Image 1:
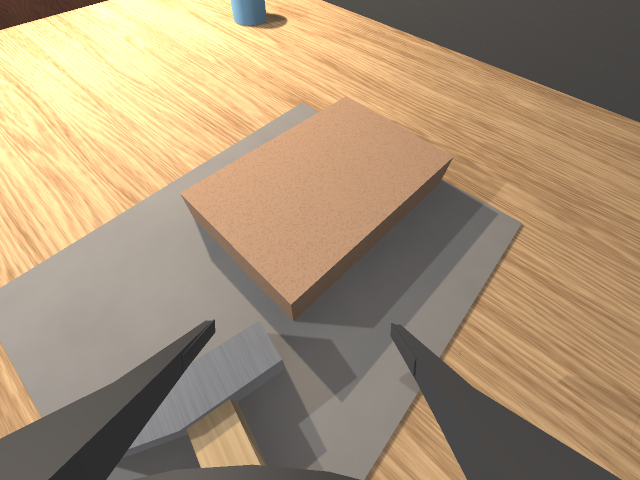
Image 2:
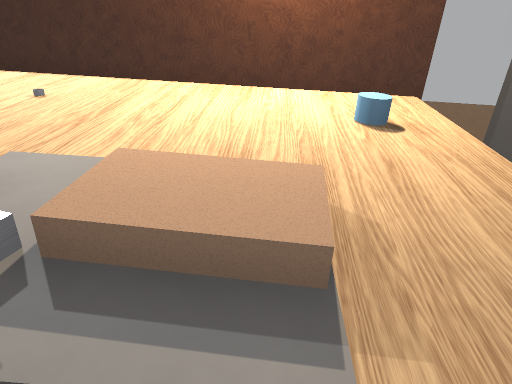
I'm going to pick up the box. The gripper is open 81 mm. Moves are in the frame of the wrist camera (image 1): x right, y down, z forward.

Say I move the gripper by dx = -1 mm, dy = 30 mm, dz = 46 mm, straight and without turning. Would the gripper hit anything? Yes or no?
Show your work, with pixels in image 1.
Path of the gripper's tip: (303, 327) to (305, 354)
Height above the table: 60 mm to 5 mm
After 33 mm, a finger hits the hammer at (230, 348).
Answer: Yes
